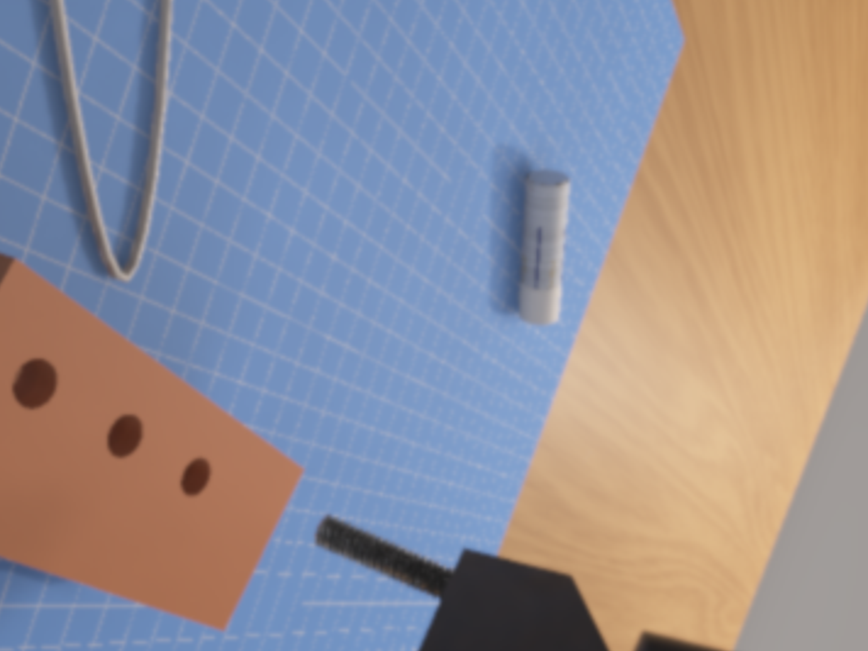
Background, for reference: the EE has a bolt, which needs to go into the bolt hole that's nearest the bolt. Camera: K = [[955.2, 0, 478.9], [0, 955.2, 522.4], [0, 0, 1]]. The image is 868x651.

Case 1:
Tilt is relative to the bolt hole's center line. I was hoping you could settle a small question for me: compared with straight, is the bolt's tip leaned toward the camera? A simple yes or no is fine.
Yes
